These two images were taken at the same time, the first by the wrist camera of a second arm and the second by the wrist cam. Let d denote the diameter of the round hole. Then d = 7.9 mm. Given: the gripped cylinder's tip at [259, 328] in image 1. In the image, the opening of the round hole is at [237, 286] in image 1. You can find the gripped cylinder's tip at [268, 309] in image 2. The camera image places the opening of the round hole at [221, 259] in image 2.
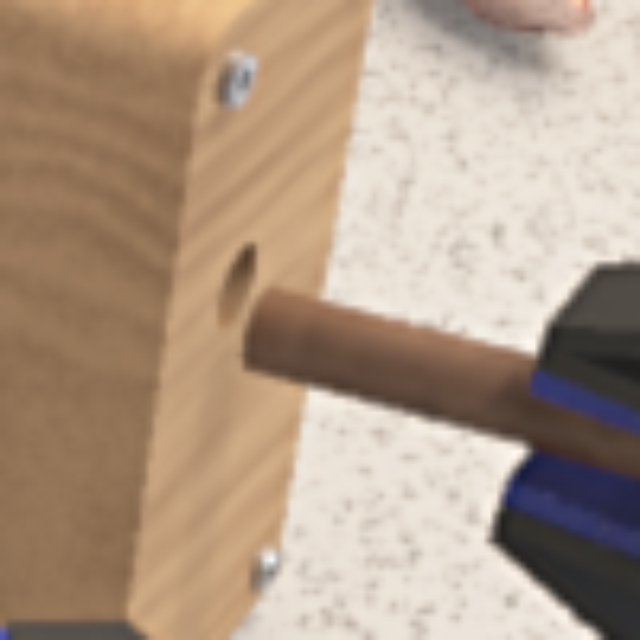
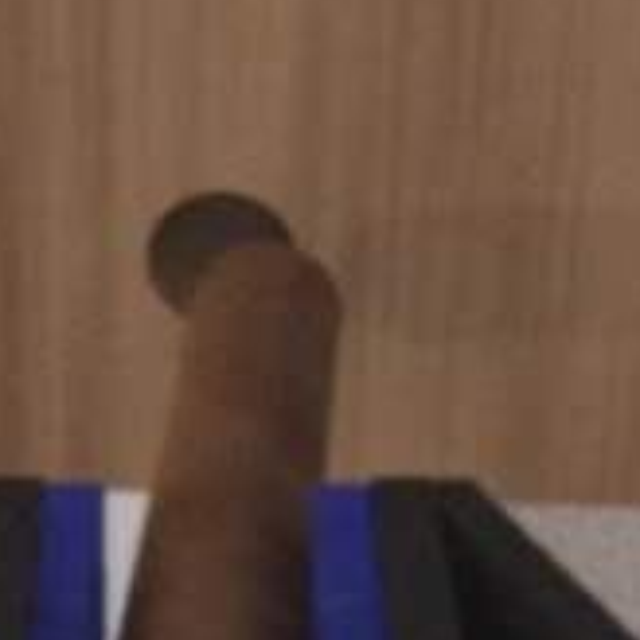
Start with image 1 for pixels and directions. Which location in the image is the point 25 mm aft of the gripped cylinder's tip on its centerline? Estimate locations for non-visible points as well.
[552, 406]
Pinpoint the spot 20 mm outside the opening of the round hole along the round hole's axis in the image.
[463, 361]
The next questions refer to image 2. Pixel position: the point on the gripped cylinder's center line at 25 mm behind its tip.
[222, 584]
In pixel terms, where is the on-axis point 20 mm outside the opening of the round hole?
[206, 465]
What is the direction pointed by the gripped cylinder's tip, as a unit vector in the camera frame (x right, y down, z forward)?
[0.10, -0.43, 0.90]
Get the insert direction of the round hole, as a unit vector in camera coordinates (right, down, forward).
[0.04, -0.45, 0.89]
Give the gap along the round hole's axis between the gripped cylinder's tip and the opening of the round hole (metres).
0.003 m
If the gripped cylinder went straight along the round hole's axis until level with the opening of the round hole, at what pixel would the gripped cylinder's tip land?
[269, 282]
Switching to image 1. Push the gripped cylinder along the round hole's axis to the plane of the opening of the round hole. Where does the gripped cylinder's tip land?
[227, 318]
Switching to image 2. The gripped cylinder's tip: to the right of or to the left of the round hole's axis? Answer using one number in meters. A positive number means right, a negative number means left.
+0.003
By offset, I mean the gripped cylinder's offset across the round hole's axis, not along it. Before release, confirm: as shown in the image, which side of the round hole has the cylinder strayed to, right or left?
Right
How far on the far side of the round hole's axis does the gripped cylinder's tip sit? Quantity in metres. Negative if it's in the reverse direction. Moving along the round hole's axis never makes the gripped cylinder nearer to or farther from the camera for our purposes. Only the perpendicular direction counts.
+0.001
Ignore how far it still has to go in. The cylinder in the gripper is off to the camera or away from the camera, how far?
Away from the camera, 1 mm.
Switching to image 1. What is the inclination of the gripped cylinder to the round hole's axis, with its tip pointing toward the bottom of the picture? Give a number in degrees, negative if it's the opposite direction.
+4
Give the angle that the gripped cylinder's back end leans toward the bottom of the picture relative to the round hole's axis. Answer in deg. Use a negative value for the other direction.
-4
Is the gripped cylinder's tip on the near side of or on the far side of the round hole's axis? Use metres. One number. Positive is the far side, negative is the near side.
0.000
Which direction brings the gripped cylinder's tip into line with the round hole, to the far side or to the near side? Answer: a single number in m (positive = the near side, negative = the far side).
0.000
